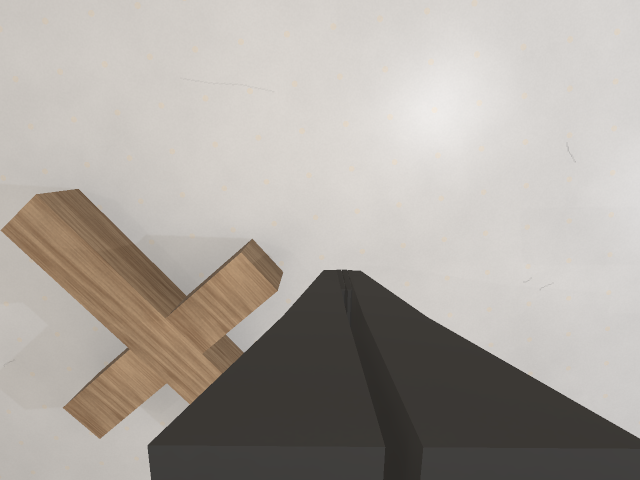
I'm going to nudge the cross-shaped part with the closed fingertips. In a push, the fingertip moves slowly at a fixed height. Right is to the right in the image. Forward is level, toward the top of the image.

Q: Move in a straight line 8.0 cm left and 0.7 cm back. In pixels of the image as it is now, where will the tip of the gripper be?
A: (142, 304)

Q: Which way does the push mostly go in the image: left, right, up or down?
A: left

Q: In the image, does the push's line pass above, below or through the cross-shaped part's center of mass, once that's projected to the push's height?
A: Above it

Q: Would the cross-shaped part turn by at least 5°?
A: Yes.

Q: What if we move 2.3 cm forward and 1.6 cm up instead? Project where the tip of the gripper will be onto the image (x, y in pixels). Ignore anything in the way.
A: (345, 241)
